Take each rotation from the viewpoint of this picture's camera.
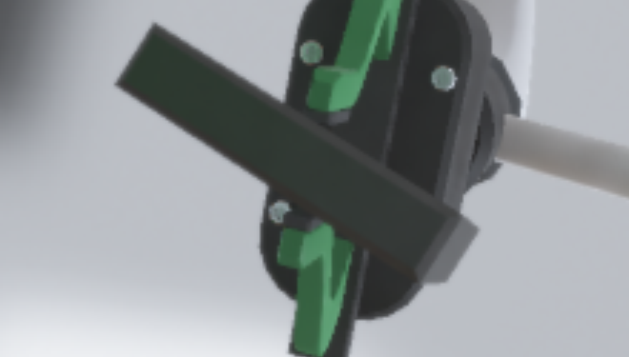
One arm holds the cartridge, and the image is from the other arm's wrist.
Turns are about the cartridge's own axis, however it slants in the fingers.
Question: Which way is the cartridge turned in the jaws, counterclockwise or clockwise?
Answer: clockwise
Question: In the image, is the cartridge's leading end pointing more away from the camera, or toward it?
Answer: toward
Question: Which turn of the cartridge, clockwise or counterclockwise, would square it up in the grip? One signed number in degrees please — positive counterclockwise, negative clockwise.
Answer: 19.7
